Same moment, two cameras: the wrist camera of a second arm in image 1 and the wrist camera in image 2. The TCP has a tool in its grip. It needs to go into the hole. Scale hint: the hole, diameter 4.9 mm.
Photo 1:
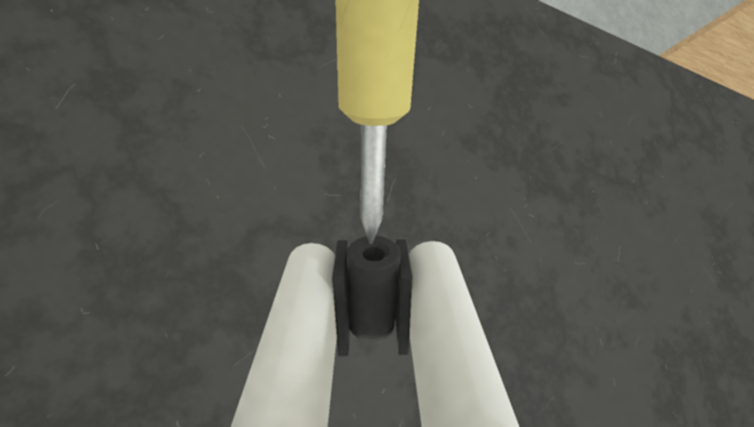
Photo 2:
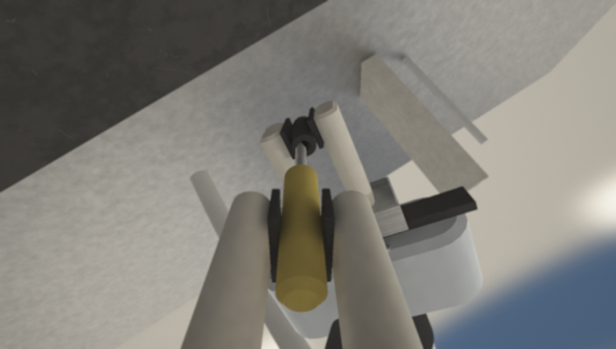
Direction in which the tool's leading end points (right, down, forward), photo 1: [-0.03, 0.83, 0.56]
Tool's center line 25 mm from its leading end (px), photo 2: (300, 171)
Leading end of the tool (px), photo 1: (370, 243)
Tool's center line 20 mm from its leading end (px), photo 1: (373, 159)
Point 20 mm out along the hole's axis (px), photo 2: (304, 168)
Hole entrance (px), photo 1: (373, 250)
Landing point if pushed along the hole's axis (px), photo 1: (370, 243)
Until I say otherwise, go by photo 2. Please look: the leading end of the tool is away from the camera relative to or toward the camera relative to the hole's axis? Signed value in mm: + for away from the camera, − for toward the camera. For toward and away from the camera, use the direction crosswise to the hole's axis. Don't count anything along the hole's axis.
-1.9
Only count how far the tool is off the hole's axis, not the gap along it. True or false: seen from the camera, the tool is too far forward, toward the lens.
True
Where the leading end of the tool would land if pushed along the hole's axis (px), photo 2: (300, 142)
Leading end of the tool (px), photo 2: (300, 142)
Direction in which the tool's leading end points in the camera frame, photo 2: [-0.02, -0.53, 0.85]
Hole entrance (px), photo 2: (304, 146)
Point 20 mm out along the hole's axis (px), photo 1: (376, 165)
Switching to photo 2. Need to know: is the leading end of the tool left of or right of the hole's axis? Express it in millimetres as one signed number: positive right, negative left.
-1.5
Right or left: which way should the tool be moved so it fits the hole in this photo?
right
